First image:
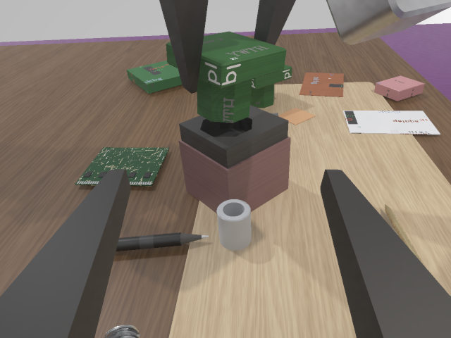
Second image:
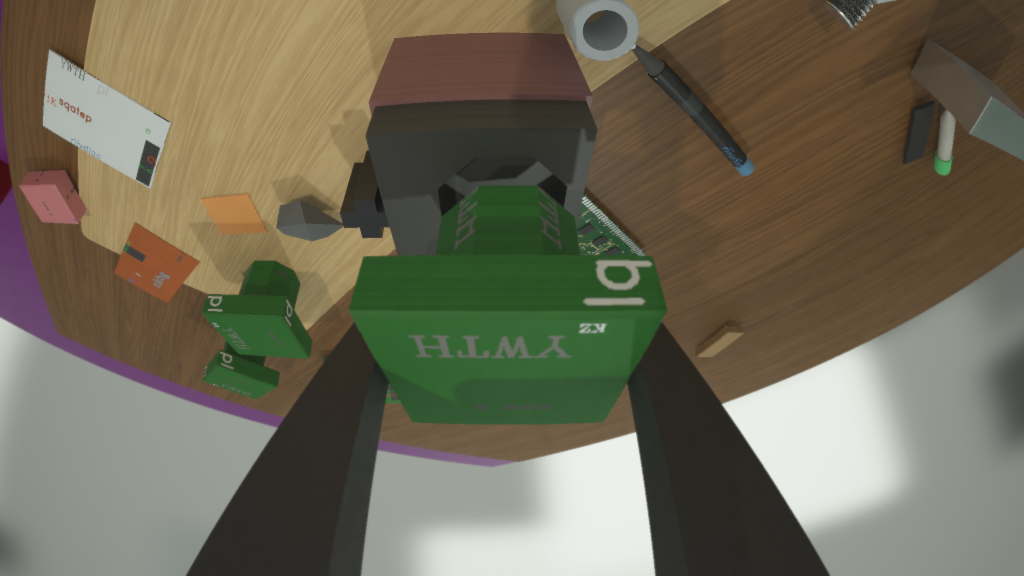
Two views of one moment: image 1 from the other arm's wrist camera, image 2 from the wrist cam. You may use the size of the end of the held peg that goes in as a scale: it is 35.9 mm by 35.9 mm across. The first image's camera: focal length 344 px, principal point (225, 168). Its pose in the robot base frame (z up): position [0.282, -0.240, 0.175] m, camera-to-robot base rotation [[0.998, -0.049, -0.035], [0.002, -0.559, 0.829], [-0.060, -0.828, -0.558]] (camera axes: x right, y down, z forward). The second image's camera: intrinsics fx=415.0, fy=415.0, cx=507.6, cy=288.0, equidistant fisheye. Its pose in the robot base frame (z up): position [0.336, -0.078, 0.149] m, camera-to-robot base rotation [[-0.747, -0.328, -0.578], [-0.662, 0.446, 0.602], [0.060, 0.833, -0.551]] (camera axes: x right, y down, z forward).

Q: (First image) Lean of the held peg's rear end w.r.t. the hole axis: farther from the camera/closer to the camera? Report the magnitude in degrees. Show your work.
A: If it were straight, the held peg would be seen about 66° from end-on
It's seen about 65° from end-on
Its rear end leans 66 - 65 = 1° closer to the camera, so its leading end points farther from the camera
So: Closer, 1°

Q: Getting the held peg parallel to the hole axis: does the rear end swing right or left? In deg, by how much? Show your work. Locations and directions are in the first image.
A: Leading end at (223, 110)
30 mm back along its center line: (225, 68)
If it were straight, that would be at (221, 68)
The difference has a component of 4.2 px right
At about 1.52 px/mm, that's 4.2 / 1.52 = 2.8 mm
Its rear end leans asin(2.8 / 30) = 5° that way, so its leading end points left
So: Left, 5°

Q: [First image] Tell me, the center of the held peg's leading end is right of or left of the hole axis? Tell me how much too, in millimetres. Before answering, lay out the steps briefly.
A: Leading end at (223, 110), hole at (226, 124)
Gap along the axis ≈ 11.0 mm
Pushed straight in, it lands at (224, 124)
Its miss has a component of 1.8 px left
Scale that way ≈ 1.38 px/mm
Offset = 1.8 / 1.38 = 1.3 mm
So: Left, 1.3 mm

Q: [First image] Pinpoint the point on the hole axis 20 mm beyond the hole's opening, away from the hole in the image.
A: (224, 98)

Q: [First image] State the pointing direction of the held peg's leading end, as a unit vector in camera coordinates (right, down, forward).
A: [-0.03, 0.82, 0.57]

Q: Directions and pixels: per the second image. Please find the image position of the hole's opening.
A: (502, 206)

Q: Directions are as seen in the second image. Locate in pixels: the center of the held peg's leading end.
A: (508, 235)

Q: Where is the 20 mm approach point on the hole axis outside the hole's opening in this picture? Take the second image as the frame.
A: (506, 259)

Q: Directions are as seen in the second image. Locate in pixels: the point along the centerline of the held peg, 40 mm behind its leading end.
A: (508, 364)

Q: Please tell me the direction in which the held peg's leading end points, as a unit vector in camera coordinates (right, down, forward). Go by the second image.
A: [0.00, -0.79, 0.61]

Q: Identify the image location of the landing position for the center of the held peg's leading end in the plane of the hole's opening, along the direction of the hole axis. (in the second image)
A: (505, 208)

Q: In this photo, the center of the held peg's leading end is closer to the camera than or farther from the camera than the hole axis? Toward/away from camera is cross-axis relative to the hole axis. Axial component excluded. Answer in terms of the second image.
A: Farther

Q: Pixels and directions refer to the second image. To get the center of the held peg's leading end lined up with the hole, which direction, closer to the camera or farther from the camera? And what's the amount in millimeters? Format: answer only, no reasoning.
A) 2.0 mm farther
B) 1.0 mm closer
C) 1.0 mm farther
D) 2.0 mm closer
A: B

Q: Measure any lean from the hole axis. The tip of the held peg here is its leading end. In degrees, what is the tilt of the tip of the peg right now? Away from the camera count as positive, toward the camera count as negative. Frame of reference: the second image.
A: +4°

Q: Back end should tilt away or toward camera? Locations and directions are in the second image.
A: away
